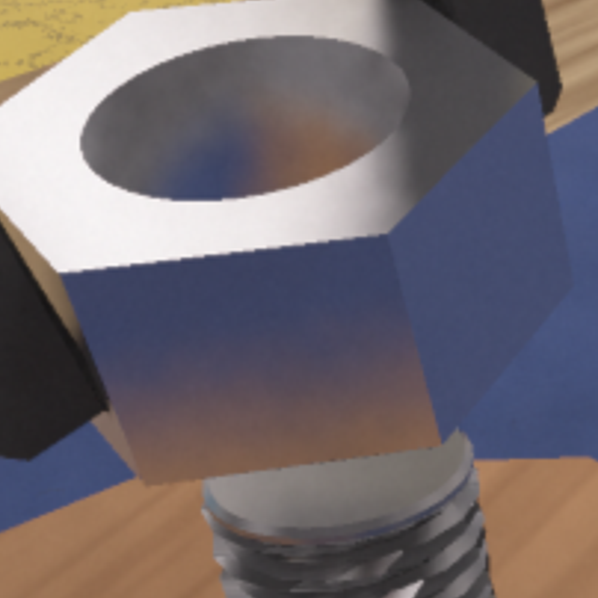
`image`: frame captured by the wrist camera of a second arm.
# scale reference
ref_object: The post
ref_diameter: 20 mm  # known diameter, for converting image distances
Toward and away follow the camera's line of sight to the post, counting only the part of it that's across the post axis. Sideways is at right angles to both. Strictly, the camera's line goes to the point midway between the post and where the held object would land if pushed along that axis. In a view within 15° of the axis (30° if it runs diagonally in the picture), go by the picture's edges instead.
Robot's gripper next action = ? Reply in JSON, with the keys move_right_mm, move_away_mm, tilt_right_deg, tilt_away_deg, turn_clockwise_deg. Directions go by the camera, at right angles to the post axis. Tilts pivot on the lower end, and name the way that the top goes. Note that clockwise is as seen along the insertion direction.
{"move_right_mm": 0.1, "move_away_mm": -0.2, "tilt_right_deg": 5, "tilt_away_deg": 10, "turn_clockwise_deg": 0}
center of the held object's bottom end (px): (311, 322)
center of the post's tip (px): (338, 461)
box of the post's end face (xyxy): [208, 403, 464, 527]
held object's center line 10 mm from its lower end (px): (275, 203)
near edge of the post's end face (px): (350, 523)
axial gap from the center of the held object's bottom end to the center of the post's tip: 11 mm
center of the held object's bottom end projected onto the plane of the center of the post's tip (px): (336, 460)
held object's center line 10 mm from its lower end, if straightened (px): (286, 190)
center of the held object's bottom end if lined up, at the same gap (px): (313, 323)
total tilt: 11°
